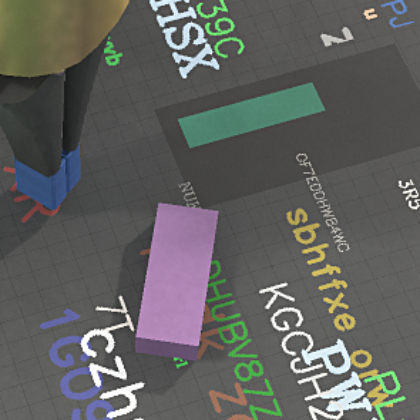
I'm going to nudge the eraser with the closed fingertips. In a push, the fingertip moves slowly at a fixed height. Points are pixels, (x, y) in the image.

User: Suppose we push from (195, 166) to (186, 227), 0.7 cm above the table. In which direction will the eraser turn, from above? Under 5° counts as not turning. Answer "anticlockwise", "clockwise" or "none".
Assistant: none

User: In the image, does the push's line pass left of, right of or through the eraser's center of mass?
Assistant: Through it

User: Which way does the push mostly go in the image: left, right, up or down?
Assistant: down
